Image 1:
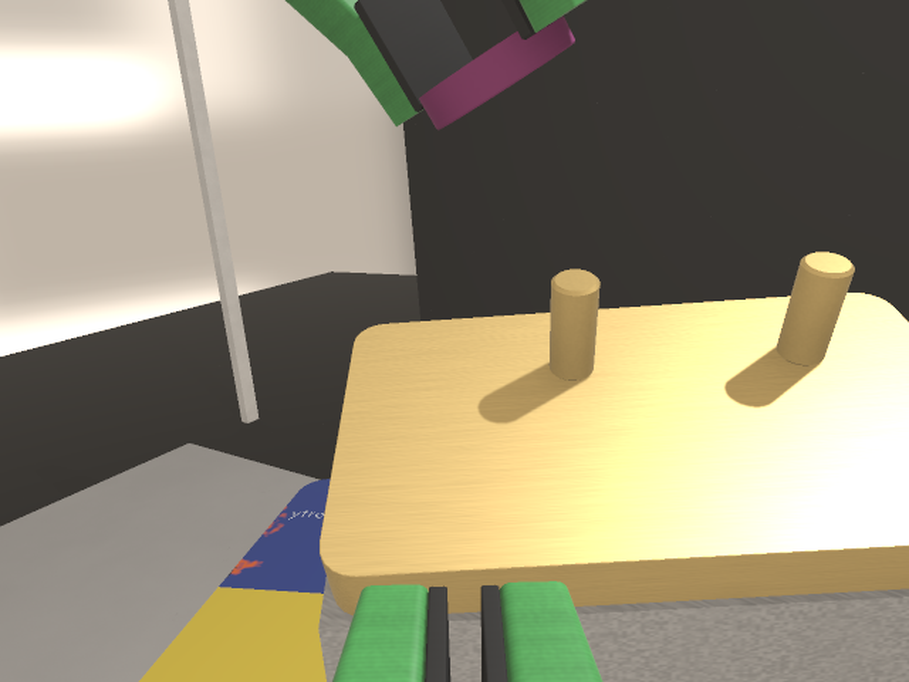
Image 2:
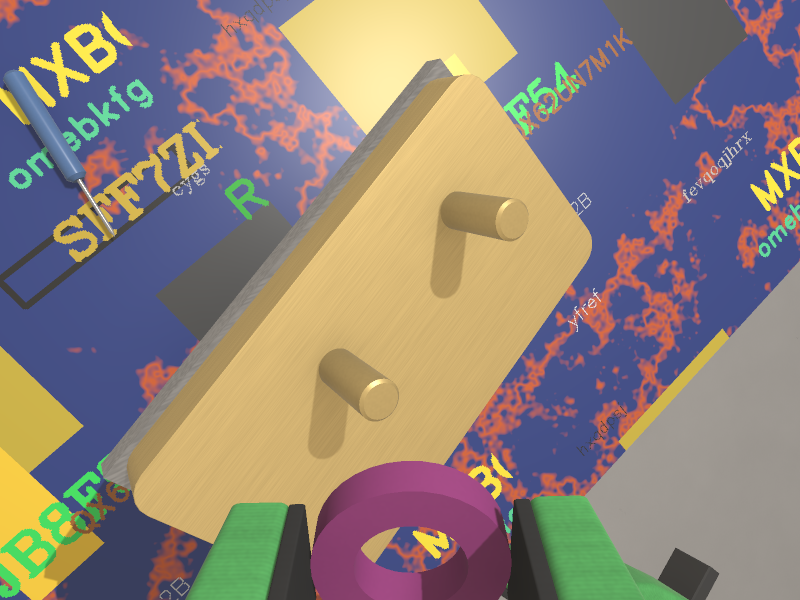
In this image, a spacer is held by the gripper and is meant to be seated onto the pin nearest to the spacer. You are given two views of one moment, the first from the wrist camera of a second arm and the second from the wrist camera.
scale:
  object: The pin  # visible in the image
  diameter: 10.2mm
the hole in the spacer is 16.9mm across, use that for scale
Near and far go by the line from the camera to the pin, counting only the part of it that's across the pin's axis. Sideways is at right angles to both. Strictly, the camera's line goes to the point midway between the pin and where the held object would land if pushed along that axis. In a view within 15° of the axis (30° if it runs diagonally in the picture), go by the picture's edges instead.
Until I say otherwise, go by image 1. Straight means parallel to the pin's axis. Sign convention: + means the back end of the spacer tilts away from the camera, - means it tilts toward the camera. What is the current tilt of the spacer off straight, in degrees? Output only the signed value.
+13
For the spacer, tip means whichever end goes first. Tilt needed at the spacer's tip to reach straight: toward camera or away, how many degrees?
Away, 13°
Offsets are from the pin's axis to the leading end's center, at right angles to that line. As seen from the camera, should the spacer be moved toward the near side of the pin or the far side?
near
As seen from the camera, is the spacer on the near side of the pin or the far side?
far
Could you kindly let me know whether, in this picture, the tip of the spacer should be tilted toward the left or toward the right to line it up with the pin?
The tip should be tilted toward the left.
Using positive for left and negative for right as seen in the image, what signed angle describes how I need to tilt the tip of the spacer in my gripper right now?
29°
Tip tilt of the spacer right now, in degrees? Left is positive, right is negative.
-29°
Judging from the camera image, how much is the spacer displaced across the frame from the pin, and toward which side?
14 mm toward the left
